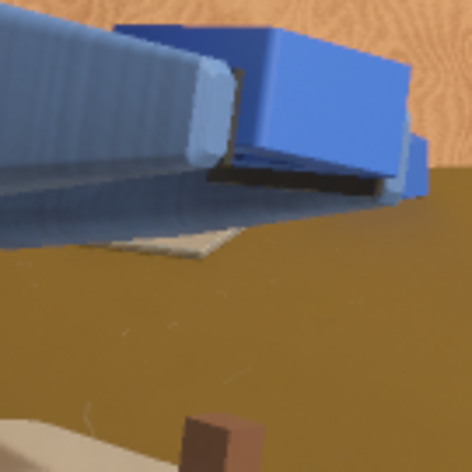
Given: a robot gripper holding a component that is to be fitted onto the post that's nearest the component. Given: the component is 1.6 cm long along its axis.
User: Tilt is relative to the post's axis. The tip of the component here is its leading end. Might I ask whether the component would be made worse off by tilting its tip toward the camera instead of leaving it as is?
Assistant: Yes
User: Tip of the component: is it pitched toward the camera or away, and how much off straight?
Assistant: Toward, 8°
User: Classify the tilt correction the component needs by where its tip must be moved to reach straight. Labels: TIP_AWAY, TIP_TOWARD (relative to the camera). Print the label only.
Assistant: TIP_AWAY
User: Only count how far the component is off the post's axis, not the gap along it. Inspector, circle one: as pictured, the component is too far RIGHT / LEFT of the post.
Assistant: Left
